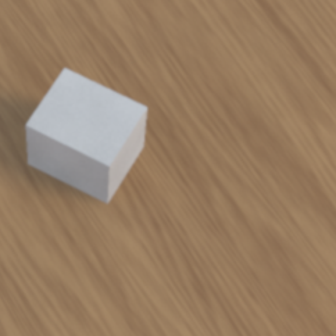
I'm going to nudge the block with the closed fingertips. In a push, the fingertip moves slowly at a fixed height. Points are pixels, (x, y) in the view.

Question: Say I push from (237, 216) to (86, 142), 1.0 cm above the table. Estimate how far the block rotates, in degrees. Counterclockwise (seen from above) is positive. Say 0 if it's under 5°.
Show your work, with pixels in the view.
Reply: In the view, it goes mostly left.
The center of mass is at (86, 136). Projected to the push's height, it's at (86, 142).
The push's line passes through the center of mass.
Pushing left, through the center of mass, slides it with almost no turn.
Answer: 0
